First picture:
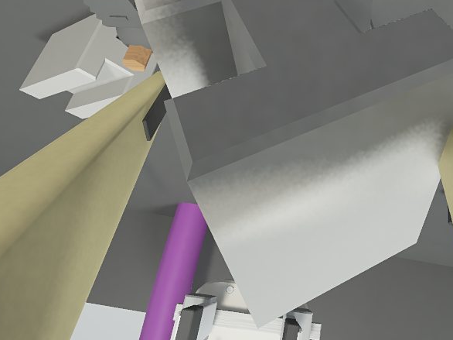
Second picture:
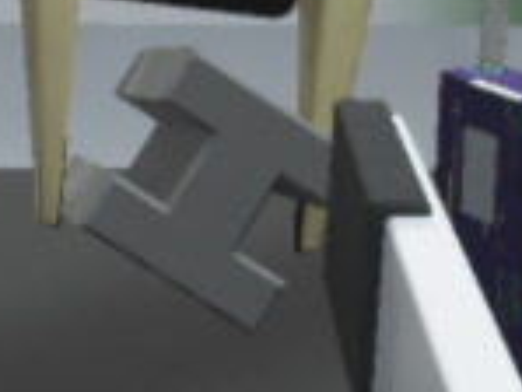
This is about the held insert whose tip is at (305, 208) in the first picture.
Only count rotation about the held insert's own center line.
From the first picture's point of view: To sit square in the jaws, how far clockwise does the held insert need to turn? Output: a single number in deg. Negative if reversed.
+26.1
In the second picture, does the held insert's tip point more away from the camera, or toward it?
Toward
